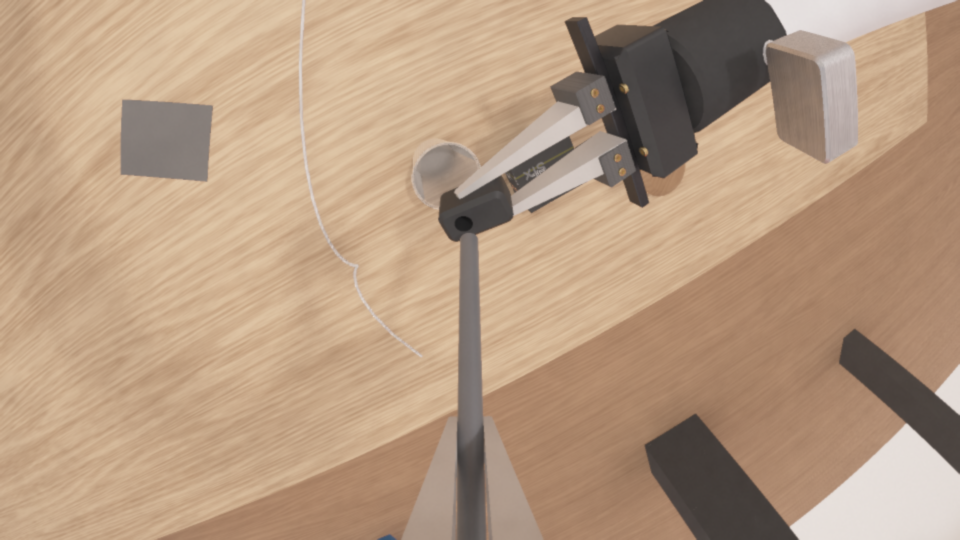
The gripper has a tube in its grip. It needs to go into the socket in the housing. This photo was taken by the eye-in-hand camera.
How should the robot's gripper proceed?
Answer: Swing the tube's tail end 4° to the near side, pivoting on its tip. Move the tube 2.3 mm left and 1.7 mm to the near side. Then push it straight in.
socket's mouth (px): [463, 223]
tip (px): [469, 240]
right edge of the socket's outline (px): [472, 223]
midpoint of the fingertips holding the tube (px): [470, 422]
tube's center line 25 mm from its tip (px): [469, 282]
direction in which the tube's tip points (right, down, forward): [-0.02, -0.67, 0.75]
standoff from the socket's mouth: 9.8 mm
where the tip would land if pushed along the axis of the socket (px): [469, 227]
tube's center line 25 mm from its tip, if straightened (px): [469, 278]
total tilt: 4°
